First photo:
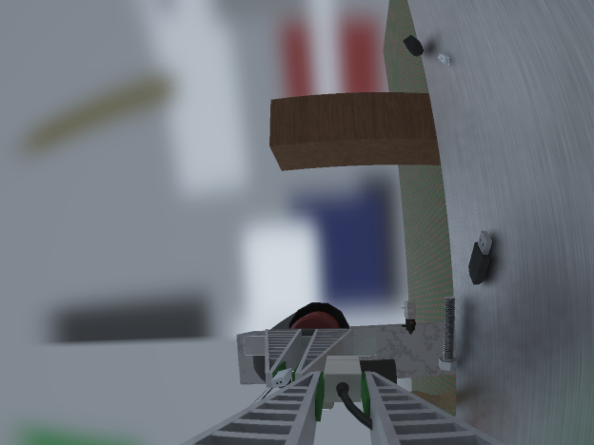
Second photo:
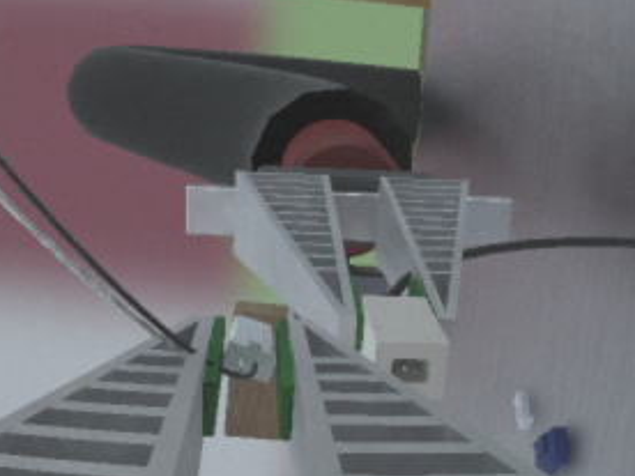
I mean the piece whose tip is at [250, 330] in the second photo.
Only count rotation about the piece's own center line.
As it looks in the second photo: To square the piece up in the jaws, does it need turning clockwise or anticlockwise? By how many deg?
16 degrees anticlockwise
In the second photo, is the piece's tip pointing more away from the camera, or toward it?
away
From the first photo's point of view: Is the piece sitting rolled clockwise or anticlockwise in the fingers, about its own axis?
anticlockwise
